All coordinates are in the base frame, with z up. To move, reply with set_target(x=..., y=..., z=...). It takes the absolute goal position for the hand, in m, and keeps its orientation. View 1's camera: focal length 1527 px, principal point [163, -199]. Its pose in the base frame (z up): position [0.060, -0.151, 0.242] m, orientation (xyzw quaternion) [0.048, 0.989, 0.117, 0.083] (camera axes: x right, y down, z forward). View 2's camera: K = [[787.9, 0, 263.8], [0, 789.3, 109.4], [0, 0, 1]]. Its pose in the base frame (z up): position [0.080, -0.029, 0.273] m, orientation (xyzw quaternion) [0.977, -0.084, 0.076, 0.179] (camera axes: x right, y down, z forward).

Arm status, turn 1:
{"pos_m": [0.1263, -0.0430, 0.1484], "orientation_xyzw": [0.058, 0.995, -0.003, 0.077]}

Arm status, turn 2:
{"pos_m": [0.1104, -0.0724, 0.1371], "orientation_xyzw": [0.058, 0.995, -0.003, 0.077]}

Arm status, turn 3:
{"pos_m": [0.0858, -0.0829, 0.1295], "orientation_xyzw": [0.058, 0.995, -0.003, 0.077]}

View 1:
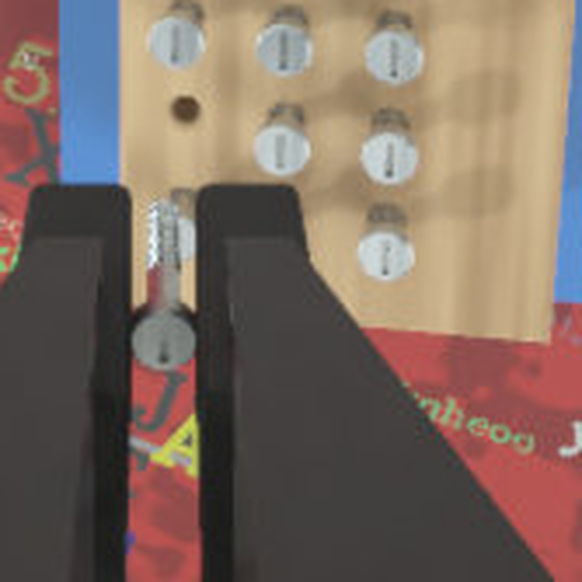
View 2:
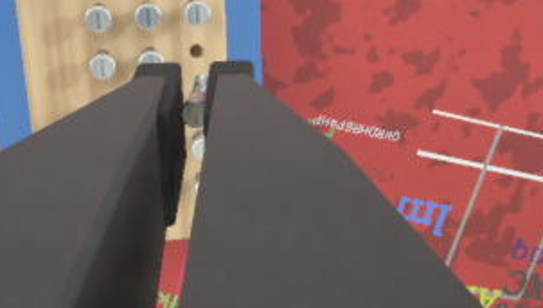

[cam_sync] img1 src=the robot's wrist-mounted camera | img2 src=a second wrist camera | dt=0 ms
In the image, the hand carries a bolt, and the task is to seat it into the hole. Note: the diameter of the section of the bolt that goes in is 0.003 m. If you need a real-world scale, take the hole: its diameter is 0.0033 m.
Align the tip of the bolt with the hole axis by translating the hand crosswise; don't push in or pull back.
set_target(x=0.0868, y=-0.0831, z=0.1295)
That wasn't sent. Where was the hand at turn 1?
[0.1263, -0.0430, 0.1484]
